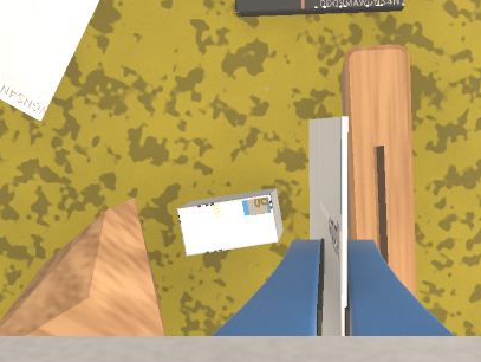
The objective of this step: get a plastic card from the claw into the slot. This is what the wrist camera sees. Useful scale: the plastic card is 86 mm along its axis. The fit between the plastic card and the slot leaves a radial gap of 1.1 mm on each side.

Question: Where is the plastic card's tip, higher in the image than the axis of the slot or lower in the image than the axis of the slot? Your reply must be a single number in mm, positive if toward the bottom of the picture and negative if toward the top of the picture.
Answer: -8.6
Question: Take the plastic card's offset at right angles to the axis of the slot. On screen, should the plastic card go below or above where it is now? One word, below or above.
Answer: below
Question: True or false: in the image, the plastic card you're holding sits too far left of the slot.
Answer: True
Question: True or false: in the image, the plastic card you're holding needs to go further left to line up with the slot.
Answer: False
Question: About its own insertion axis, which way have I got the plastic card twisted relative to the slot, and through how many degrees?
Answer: Clockwise, through 3 degrees.
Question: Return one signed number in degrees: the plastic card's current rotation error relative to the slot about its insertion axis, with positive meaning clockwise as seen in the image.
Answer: 3
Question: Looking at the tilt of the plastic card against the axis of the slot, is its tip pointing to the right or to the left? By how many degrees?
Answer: left, 5 degrees
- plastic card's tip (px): (311, 216)
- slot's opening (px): (382, 238)
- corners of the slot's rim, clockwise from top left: (373, 146), (384, 145), (390, 327), (380, 327)
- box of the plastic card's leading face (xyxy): [309, 124, 312, 304]
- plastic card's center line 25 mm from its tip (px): (316, 231)
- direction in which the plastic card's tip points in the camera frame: [-0.09, -0.17, 0.98]
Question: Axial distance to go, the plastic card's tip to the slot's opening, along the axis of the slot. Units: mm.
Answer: Hard to tell from nearly end-on: about 0 to 15 mm. A look from the side would settle it.
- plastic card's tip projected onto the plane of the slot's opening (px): (312, 210)
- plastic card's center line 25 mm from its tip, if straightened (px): (307, 230)
